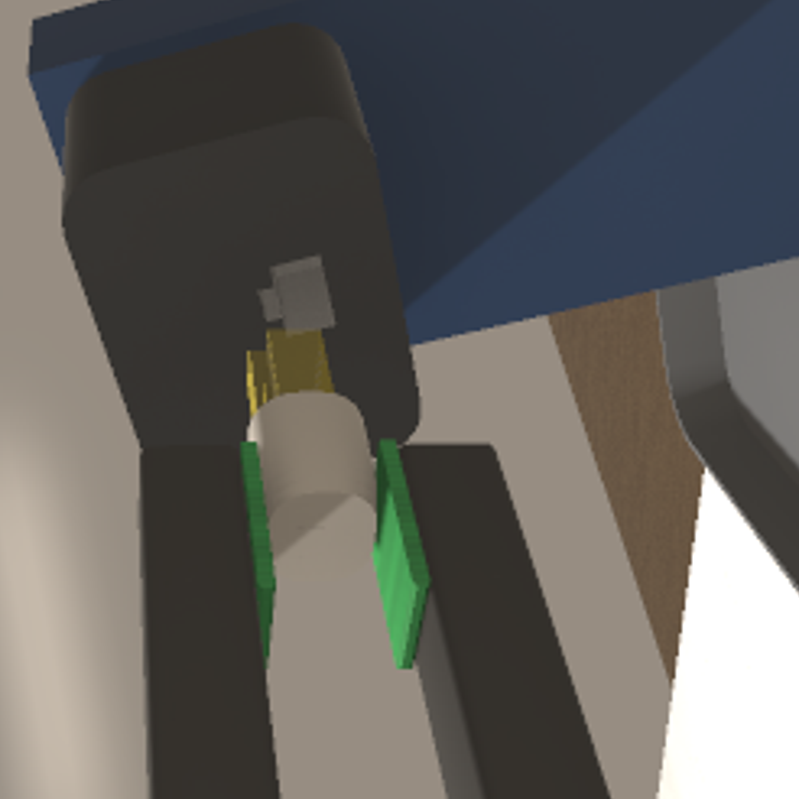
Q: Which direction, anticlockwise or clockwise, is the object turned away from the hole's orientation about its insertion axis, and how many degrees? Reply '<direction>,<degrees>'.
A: clockwise,16

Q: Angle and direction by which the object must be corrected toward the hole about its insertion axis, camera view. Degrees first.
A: 16° counterclockwise

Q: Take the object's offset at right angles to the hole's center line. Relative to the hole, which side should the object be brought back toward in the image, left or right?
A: Right

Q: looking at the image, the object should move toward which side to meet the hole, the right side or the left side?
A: the right side

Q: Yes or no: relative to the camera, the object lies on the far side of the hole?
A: Yes

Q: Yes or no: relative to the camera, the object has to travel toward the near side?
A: Yes
